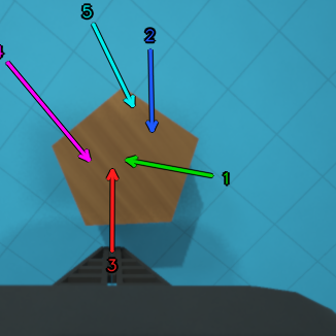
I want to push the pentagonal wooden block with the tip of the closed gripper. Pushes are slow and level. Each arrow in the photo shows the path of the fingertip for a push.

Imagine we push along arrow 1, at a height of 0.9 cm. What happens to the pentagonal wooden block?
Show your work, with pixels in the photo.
The push goes from (211, 175) to (127, 160).
In the photo, it goes mostly left.
The center of mass is at (124, 159).
The push's line passes through the center of mass.
Pushing left, through the center of mass, slides it with almost no turn.
Answer: It slides along with almost no turn.
